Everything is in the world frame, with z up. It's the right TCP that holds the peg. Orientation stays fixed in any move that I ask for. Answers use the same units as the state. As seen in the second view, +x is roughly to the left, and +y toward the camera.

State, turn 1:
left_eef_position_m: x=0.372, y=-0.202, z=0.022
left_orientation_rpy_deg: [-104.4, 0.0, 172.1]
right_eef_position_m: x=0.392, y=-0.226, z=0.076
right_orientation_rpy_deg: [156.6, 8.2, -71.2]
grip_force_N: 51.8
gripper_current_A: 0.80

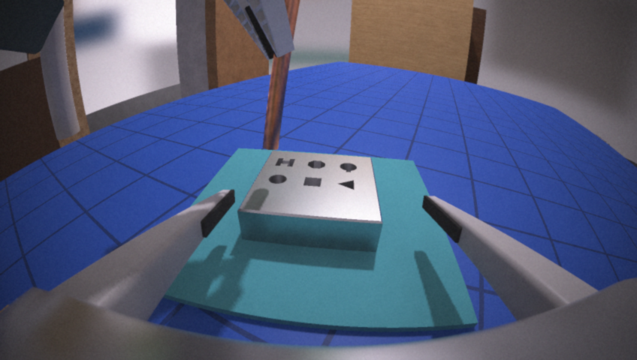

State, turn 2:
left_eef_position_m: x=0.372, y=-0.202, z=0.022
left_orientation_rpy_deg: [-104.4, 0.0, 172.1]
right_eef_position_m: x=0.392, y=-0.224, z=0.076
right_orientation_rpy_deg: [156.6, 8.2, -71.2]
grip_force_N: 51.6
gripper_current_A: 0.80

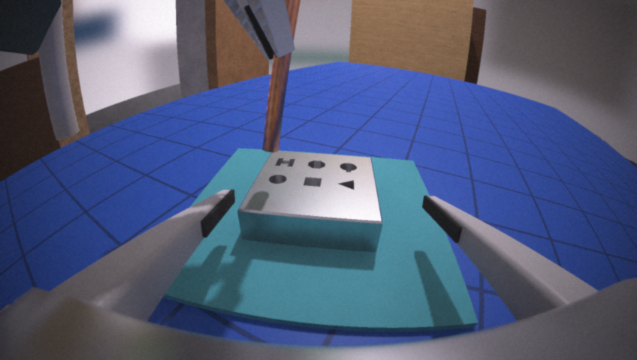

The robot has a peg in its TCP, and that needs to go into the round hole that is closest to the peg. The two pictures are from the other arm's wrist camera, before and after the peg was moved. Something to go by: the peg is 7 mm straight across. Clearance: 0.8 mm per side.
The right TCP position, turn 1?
x=0.392, y=-0.226, z=0.076
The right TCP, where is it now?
x=0.392, y=-0.224, z=0.076
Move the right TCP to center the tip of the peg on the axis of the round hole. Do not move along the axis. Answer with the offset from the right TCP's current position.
x=-0.003, y=-0.004, z=0.000
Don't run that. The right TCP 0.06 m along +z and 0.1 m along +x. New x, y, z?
x=0.492, y=-0.224, z=0.136
